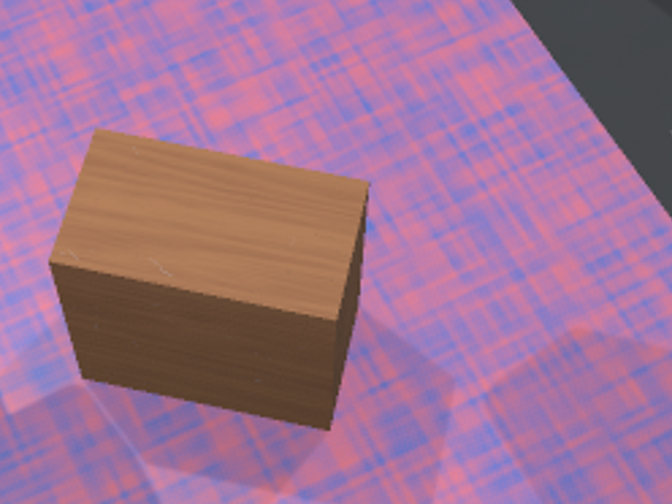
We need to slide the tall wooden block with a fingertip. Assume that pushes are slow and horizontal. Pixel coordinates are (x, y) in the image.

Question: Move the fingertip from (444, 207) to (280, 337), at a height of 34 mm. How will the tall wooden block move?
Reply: It slides, and turns clockwise by about 25° (seen from above).
